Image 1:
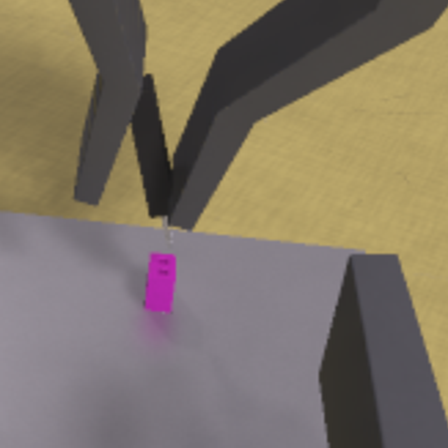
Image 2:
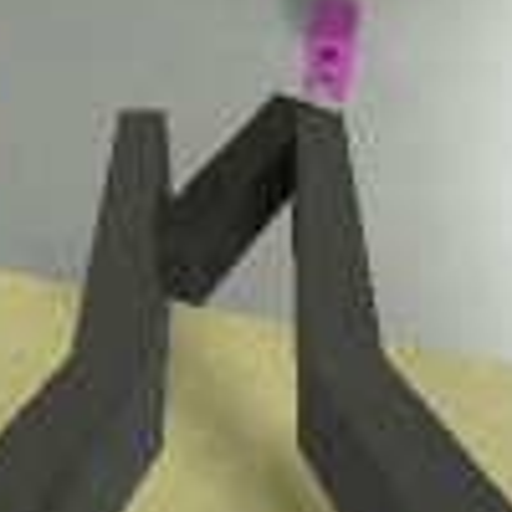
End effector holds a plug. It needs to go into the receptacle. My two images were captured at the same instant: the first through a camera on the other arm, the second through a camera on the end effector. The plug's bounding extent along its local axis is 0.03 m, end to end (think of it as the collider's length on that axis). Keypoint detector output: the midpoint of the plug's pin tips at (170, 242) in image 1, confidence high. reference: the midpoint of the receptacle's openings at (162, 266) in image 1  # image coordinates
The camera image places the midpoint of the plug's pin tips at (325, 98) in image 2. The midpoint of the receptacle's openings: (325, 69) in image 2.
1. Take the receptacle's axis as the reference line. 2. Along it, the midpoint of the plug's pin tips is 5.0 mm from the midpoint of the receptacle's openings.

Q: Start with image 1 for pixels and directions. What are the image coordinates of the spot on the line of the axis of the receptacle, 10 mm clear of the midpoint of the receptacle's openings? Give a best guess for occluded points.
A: (169, 217)
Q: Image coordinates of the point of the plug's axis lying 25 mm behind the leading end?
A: (143, 110)
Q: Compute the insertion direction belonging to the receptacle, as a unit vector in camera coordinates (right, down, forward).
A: [-0.07, 0.84, 0.53]
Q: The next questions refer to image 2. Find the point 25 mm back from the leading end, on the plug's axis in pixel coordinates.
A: (203, 234)
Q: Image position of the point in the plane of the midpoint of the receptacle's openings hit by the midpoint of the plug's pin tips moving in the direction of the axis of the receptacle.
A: (332, 69)
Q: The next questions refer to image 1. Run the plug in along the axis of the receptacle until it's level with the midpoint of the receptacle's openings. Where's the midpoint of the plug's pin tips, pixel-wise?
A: (166, 266)
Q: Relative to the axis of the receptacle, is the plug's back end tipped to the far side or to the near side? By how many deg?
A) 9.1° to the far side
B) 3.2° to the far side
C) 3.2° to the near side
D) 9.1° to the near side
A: B
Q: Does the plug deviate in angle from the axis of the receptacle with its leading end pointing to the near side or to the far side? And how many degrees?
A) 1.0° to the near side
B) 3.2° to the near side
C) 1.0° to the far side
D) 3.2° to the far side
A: B
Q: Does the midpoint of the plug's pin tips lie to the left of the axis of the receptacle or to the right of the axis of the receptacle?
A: right
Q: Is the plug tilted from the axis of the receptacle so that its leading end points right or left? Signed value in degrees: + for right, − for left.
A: 16.7
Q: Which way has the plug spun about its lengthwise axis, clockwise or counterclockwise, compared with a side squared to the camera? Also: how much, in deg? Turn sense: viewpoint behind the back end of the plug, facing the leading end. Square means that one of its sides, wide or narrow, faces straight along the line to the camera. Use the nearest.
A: Can't tell exactly from this view: somewhere between 32.0° clockwise and 14.0° counterclockwise. I'd look again from closer, or from another side.
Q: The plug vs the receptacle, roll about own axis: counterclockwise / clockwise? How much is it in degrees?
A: Hard to tell from this view: somewhere between 28.0° clockwise and 7.0° counterclockwise. I'd look again from closer, or from another side.
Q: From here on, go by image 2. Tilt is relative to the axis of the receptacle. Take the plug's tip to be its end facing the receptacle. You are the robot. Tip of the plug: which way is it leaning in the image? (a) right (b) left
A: a
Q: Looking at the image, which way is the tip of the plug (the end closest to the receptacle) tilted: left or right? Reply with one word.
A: right
